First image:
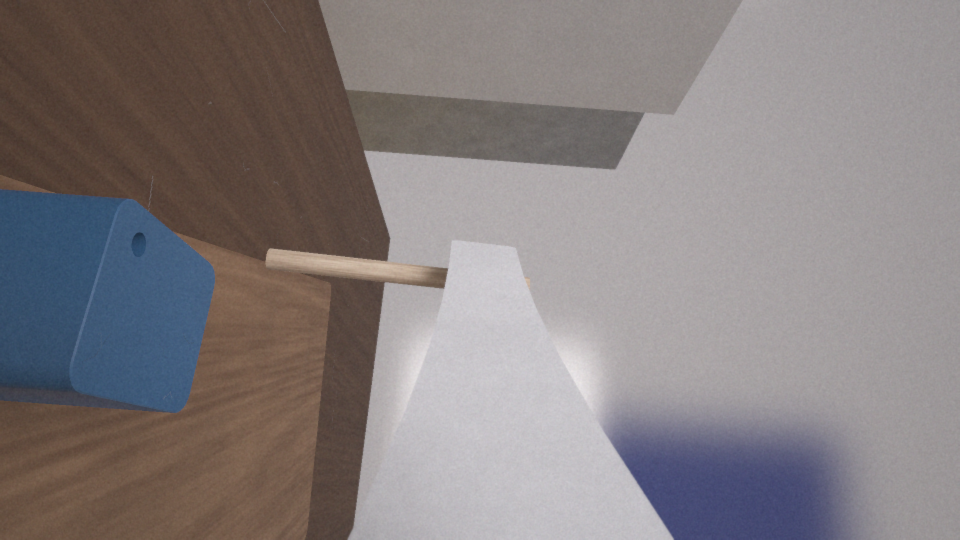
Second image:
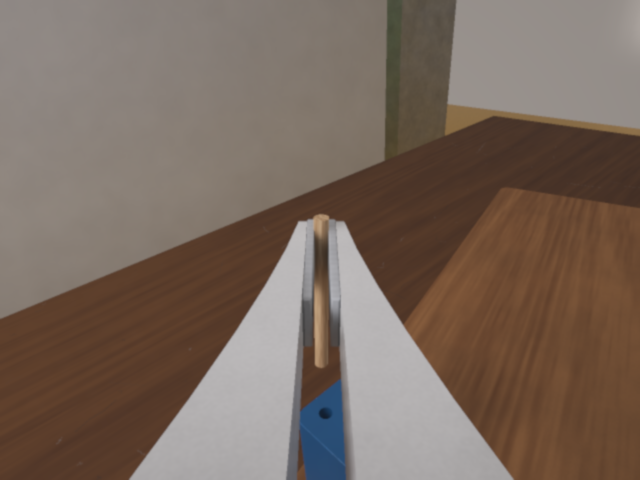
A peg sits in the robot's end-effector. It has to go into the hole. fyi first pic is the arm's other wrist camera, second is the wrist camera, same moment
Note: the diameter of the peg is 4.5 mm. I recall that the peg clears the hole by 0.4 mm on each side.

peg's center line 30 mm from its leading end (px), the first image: [411, 274]
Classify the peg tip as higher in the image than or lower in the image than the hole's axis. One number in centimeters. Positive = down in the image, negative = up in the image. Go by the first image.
+0.09
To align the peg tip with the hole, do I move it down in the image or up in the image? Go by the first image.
up
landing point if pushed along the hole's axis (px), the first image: [133, 248]
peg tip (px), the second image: [321, 363]
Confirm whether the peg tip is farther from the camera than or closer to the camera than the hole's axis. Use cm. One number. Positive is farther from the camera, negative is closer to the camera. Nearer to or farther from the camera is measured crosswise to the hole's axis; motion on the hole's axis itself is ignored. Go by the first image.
-0.18
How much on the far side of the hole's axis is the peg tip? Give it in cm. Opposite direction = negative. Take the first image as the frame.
-0.18
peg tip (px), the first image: [269, 258]
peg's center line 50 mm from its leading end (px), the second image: [321, 234]
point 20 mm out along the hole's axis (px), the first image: [232, 251]
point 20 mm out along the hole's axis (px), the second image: [322, 376]
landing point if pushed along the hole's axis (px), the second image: [325, 417]
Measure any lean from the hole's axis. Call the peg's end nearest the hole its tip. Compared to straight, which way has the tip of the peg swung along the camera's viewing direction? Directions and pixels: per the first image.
Toward the camera
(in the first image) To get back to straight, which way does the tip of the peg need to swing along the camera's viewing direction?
Away from the camera
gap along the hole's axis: 2.85 cm
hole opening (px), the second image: [325, 413]
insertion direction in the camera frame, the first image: [-1.00, -0.07, -0.01]
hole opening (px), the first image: [139, 244]
